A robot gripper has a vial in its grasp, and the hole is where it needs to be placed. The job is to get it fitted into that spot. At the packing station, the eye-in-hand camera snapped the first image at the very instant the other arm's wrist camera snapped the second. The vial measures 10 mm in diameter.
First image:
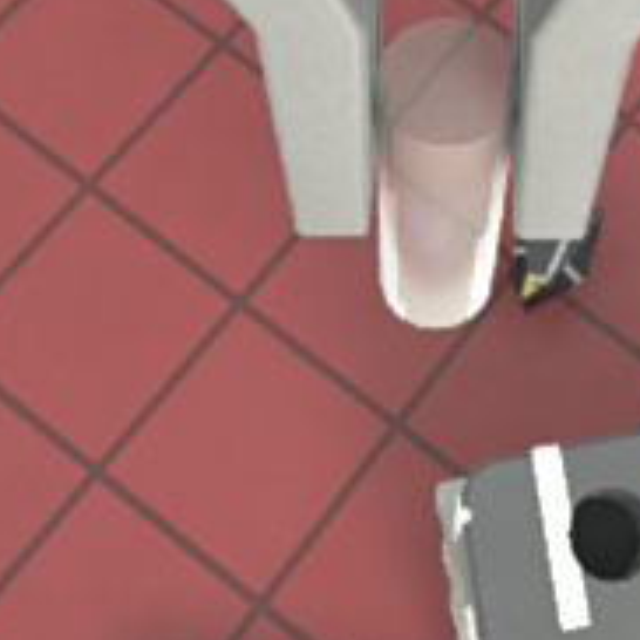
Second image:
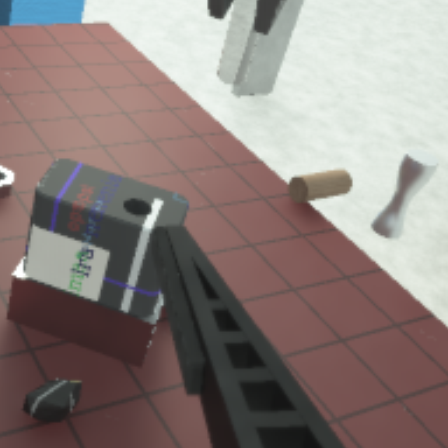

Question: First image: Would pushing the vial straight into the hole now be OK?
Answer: No. Tilt the vial's tail end 7 deg down in the image, pivoting on its leading end. Move the vial 25.7 mm right and 17.6 mm down in the image. Then push it straight in.
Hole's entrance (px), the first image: [612, 533]
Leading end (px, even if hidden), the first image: [436, 278]
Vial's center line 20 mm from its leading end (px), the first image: [441, 191]
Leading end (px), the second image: [230, 78]
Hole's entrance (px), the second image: [137, 207]
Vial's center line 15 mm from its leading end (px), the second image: [241, 38]
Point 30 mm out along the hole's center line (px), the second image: [153, 148]
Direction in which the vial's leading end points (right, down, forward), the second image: [-0.08, 0.75, 0.65]
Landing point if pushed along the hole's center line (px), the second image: [176, 252]
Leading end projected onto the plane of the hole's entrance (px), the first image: [433, 402]
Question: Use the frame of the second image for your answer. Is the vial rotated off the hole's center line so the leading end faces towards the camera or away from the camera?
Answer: Away
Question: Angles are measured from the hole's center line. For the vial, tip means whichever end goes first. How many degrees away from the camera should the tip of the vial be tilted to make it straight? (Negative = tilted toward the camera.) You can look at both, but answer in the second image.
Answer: -7°
